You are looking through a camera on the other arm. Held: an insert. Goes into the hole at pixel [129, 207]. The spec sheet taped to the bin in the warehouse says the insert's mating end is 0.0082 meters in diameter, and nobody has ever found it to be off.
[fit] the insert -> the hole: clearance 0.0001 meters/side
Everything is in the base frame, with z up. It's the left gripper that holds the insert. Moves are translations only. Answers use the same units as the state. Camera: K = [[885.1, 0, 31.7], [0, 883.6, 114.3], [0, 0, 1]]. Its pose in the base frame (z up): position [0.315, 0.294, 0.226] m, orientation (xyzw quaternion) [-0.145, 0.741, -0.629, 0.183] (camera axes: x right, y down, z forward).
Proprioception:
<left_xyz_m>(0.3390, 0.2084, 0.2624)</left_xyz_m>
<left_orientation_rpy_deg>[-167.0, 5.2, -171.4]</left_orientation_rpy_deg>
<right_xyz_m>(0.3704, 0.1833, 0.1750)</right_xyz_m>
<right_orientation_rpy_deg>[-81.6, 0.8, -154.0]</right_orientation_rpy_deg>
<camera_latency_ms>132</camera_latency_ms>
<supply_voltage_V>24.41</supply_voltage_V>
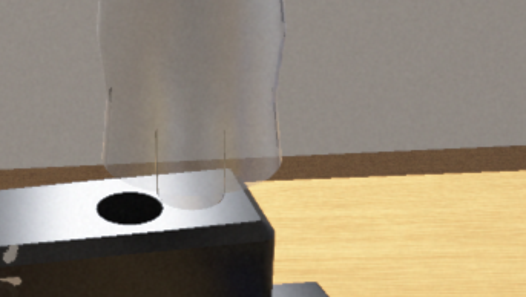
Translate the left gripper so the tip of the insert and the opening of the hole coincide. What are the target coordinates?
(0.3484, 0.2049, 0.2595)
